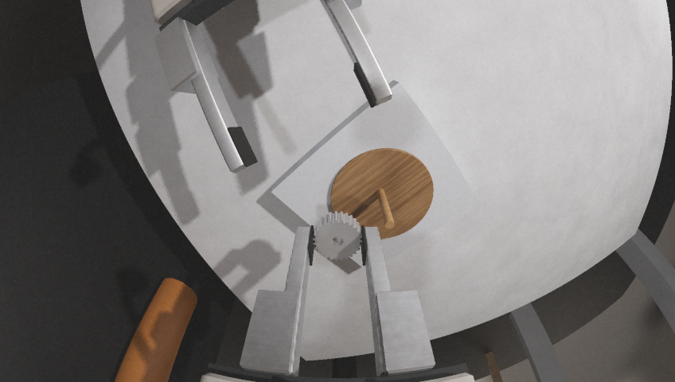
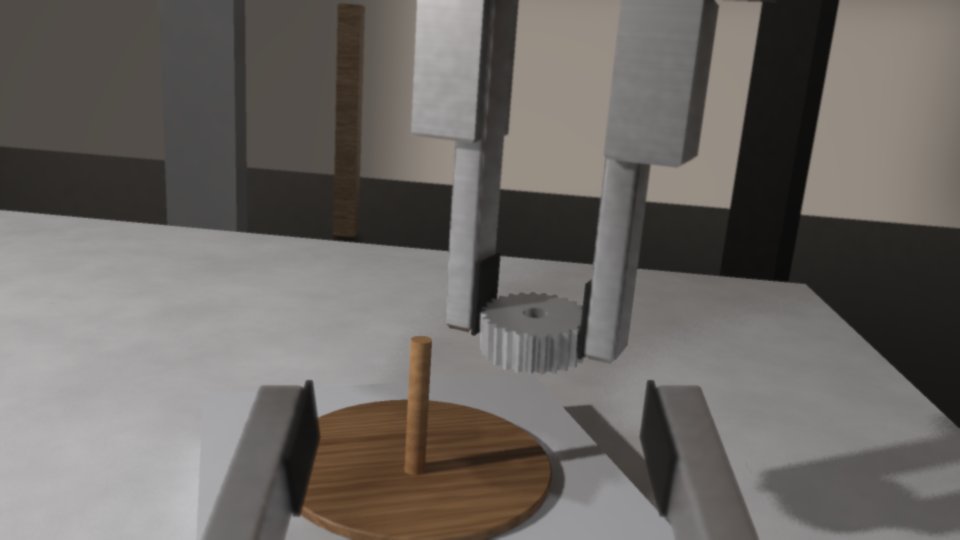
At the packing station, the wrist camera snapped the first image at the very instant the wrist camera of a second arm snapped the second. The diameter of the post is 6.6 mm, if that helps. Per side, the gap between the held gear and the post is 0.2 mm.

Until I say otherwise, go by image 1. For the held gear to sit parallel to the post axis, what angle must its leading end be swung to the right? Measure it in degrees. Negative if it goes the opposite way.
1

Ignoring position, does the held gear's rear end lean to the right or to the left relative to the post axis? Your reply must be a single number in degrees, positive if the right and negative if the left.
1

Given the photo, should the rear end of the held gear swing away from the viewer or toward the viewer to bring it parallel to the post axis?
away

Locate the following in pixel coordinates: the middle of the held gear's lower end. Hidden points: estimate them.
(337, 231)

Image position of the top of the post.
(389, 224)

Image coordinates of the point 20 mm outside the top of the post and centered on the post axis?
(395, 244)

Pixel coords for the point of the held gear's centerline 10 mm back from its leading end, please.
(337, 240)

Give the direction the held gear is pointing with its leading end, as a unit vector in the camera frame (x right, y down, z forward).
[0.00, -0.41, 0.91]

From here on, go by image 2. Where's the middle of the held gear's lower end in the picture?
(533, 348)

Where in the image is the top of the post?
(421, 339)

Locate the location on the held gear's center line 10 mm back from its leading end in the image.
(534, 317)

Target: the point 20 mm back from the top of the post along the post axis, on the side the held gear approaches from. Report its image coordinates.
(424, 277)

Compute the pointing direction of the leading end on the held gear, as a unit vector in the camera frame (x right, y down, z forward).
[-0.02, 0.93, 0.36]

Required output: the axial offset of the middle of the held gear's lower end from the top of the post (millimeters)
4.3

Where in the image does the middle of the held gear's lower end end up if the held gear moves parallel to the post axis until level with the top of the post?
(532, 362)

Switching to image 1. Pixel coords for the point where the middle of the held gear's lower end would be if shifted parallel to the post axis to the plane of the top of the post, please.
(337, 227)
